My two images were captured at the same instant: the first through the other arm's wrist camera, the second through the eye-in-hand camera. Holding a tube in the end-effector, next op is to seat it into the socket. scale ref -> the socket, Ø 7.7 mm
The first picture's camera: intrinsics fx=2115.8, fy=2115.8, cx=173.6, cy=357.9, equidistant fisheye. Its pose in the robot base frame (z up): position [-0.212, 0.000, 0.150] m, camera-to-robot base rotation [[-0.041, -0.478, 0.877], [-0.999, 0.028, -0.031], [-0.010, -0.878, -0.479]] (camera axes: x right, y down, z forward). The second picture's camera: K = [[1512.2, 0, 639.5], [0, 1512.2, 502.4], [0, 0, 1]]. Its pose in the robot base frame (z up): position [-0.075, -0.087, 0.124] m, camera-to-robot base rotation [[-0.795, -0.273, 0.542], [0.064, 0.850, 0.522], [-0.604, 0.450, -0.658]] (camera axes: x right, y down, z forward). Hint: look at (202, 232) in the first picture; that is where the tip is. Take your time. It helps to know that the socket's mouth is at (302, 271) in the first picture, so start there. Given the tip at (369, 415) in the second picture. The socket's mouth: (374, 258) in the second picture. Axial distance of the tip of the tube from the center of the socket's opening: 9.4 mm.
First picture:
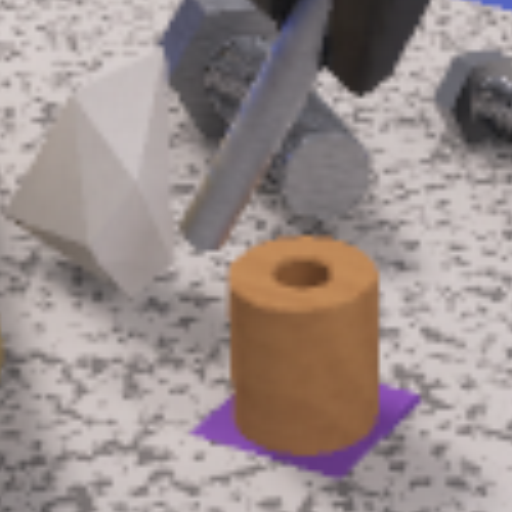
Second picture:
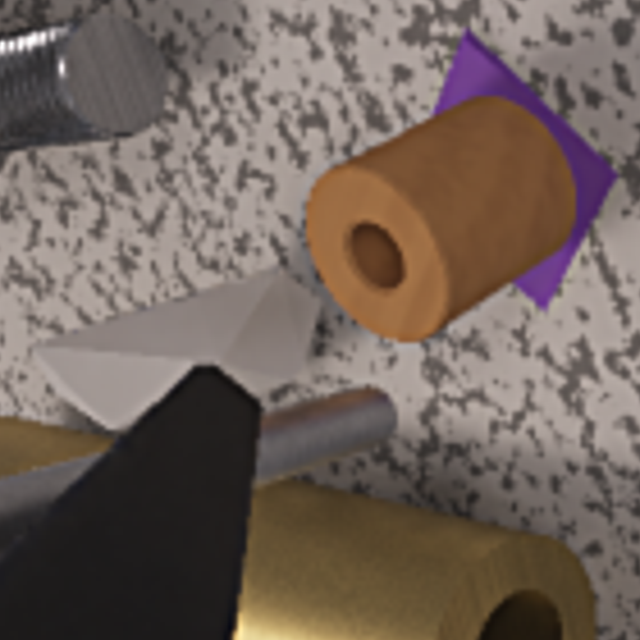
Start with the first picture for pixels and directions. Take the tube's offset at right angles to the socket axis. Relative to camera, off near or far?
Near
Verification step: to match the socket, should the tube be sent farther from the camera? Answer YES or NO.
YES
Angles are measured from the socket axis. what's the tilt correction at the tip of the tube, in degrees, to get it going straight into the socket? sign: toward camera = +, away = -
+16°
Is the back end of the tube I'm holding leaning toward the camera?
Yes.
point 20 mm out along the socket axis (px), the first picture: (299, 138)
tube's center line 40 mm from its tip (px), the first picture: (324, 8)
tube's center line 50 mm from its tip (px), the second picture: (63, 508)
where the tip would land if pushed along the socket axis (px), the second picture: (427, 376)
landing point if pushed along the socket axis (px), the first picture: (205, 294)
